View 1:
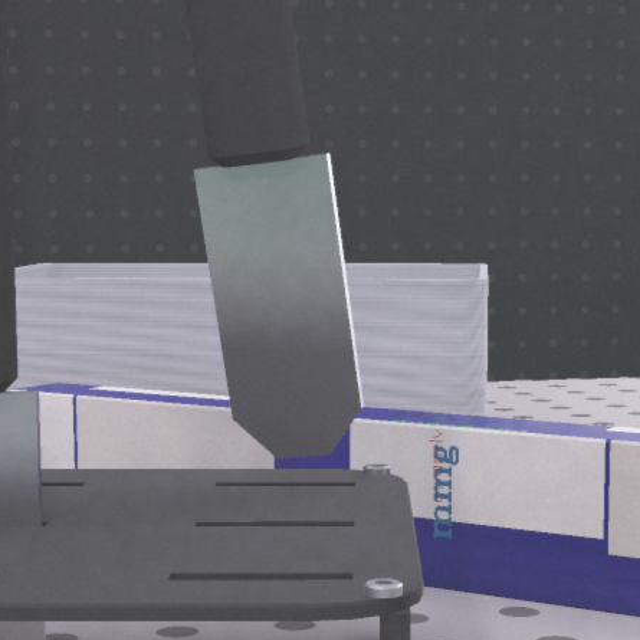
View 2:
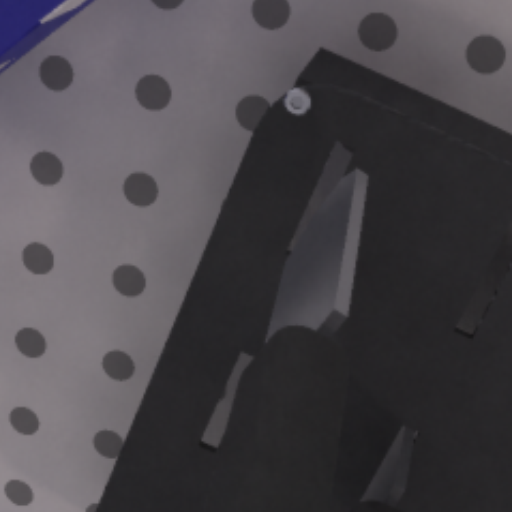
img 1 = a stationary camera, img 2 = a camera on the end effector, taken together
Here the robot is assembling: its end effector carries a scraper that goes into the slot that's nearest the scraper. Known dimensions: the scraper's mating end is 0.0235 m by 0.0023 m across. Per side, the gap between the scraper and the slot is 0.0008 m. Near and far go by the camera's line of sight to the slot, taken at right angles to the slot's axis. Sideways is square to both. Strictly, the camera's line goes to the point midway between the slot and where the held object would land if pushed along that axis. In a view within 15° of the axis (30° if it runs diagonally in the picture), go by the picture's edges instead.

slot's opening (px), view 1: (285, 484)
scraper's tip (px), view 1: (304, 455)
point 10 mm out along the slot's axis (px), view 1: (284, 428)
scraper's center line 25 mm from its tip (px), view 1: (284, 318)
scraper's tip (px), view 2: (330, 198)
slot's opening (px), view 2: (319, 202)
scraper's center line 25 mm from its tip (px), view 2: (315, 269)
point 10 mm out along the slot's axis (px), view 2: (311, 220)
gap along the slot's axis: 5.4 mm
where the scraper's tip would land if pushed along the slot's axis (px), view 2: (334, 189)
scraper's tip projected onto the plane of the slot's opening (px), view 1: (304, 485)
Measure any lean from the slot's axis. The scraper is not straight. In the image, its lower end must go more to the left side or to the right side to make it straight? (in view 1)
left
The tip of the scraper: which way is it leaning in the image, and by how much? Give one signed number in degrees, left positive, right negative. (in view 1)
-7.8°
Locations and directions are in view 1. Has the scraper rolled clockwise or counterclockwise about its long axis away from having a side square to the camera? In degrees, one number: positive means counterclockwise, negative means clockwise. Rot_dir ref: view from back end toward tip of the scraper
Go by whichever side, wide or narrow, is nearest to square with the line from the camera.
-15.1
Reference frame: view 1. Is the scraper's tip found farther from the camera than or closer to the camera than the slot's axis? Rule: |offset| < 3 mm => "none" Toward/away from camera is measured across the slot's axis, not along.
none
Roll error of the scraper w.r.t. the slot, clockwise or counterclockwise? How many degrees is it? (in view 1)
11.4 deg clockwise
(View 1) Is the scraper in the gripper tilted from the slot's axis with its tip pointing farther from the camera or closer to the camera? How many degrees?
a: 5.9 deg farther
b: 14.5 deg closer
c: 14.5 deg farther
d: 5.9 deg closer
a
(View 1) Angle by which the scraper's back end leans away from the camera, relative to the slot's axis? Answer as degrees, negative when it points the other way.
-5.9
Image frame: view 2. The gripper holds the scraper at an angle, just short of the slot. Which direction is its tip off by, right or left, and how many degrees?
Left, 6.3 degrees
